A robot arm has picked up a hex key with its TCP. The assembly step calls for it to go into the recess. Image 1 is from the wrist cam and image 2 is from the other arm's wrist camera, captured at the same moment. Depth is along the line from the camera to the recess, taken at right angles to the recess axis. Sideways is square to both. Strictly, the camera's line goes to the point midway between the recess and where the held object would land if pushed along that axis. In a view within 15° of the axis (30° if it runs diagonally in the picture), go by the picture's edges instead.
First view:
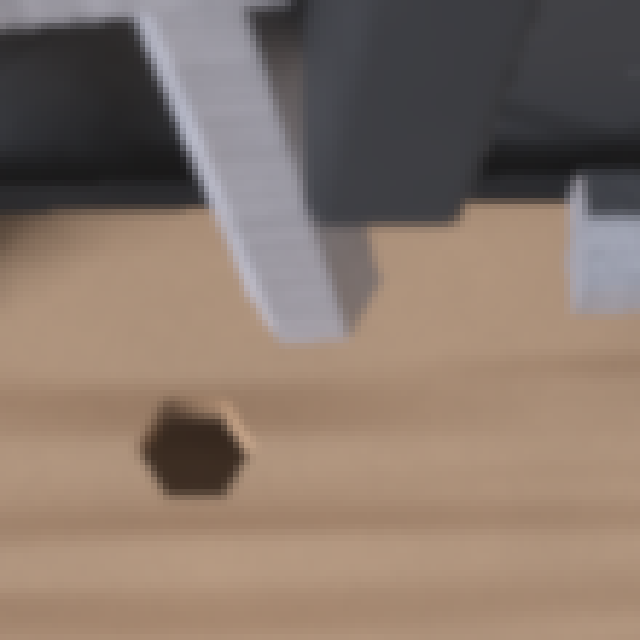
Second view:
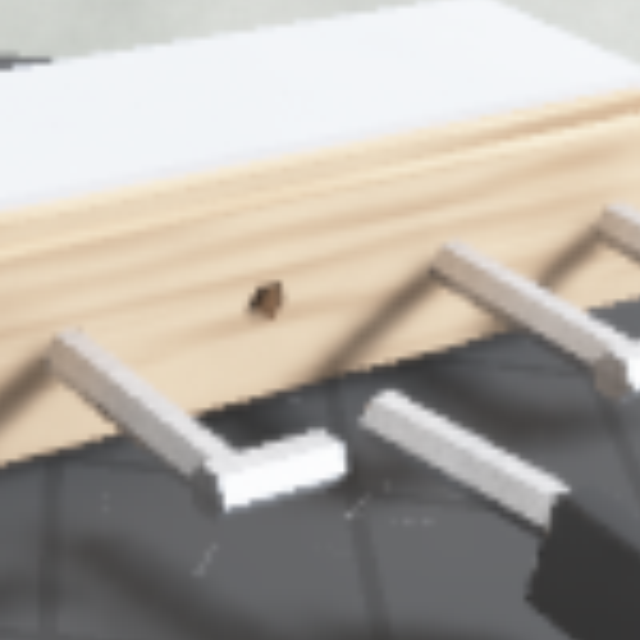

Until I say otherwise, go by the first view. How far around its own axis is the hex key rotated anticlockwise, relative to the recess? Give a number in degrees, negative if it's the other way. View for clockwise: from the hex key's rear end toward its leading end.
0
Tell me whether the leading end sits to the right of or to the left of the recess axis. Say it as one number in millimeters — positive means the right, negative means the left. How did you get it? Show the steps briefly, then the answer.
Leading end at (314, 288), recess at (195, 447)
Gap along the axis ≈ 33.9 mm
Pushed straight in, it lands at (296, 447)
Its miss has a component of 101.3 px to the right
Scale that way ≈ 13.64 px/mm
Offset = 101.3 / 13.64 = 7.4 mm
Answer: 7.4
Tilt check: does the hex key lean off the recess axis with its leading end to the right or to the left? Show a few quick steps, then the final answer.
Leading end at (314, 288)
30 mm back along its center line: (250, 95)
If it were straight, that would be at (338, 86)
The difference has a component of 87.3 px to the left
At about 19.64 px/mm, that's 87.3 / 19.64 = 4.4 mm
Its rear end leans asin(4.4 / 30) = 8° that way, so its leading end points to the right
Answer: Right
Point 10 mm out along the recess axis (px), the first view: (194, 406)
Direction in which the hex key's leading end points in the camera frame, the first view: [0.20, 0.15, 0.97]
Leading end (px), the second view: (375, 413)
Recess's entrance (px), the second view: (265, 303)
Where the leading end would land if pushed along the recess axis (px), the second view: (230, 311)
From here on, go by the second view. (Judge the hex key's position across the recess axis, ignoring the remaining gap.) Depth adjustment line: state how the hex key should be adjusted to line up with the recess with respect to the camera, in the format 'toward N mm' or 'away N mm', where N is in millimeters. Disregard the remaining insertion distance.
away 6.1 mm
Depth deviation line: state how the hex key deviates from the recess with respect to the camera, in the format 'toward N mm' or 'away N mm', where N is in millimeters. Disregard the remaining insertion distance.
toward 6.1 mm
